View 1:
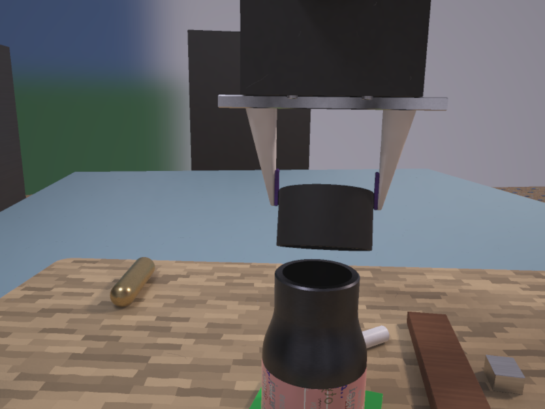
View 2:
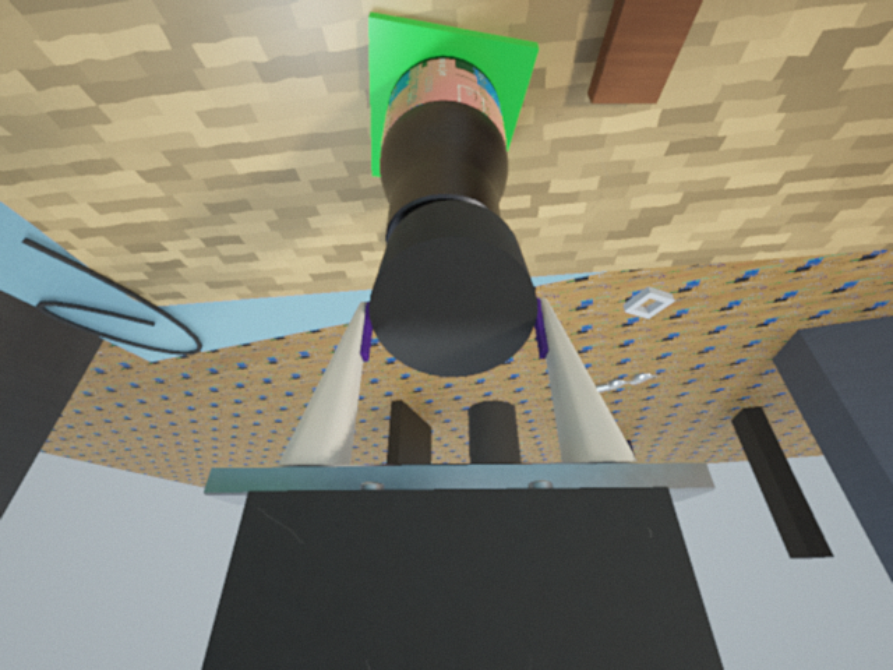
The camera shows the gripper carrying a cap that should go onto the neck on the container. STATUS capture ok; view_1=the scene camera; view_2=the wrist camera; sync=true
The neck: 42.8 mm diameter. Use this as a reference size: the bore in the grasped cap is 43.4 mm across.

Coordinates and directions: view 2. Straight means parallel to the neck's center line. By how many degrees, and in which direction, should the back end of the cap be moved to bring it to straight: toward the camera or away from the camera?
20°, away from the camera
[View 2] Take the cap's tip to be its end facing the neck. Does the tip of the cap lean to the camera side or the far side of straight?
It leans to the far side, by 20°.
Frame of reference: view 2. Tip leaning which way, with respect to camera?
Away from the camera.
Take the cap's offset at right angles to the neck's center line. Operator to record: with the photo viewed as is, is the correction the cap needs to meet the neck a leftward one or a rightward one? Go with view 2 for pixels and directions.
Leftward
